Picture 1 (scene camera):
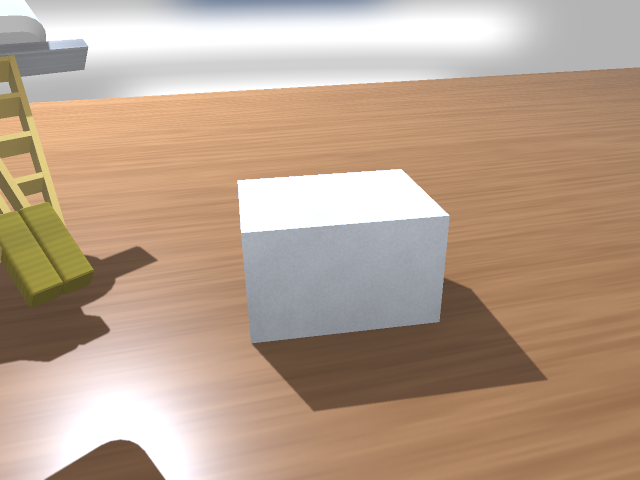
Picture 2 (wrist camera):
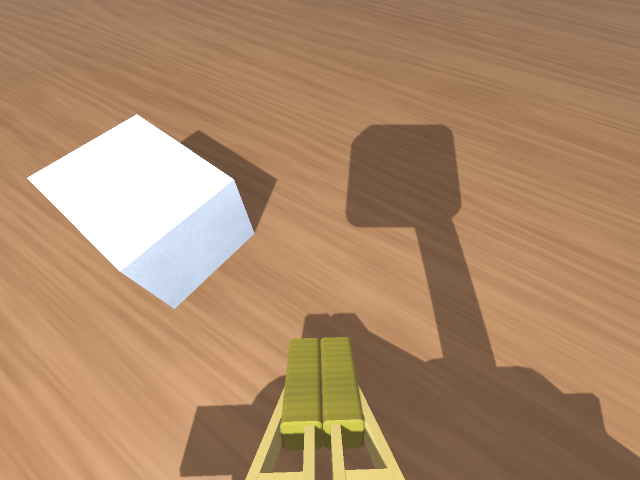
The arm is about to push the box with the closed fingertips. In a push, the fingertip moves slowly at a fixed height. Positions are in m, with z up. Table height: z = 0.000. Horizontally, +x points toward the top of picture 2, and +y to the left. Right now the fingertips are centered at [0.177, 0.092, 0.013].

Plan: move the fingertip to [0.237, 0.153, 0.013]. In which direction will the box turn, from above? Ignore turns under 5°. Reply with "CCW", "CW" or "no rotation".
CCW

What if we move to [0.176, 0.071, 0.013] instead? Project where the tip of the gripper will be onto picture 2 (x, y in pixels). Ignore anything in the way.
[378, 352]

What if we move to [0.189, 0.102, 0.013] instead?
[293, 314]
